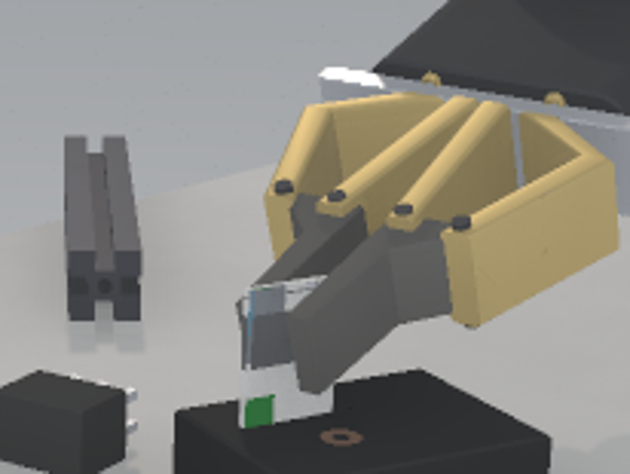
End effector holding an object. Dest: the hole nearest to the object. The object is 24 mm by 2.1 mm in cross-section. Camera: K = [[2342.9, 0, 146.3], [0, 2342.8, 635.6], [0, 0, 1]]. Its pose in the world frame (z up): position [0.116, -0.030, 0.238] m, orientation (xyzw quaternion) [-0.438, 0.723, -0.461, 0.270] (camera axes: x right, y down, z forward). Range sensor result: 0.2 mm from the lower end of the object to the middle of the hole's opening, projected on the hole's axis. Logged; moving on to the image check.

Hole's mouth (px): (304, 415)
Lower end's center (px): (285, 419)
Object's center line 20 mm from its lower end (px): (289, 334)
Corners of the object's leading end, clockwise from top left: (238, 426), (326, 409), (332, 412), (244, 429)
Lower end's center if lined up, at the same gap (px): (304, 414)
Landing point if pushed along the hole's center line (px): (285, 420)
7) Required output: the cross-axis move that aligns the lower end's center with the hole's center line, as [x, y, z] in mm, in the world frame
[0.7, -5.3, 0.0]
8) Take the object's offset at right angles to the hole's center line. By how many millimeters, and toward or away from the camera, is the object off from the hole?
3.4 mm toward the camera.
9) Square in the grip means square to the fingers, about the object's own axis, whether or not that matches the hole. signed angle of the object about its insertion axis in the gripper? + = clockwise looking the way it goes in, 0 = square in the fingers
+21°
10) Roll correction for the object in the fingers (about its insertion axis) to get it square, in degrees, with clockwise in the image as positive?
-21°
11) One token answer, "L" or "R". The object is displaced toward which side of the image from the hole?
L
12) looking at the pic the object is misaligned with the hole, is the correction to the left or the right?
to the right
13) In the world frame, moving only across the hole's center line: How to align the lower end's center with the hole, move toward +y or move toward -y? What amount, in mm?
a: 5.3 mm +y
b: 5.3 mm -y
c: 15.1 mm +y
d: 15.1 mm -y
b
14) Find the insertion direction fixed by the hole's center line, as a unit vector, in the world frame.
[0.00, 0.00, -1.00]
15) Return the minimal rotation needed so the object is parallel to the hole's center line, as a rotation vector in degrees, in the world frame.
[0, 0, 0]
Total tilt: 0 degrees
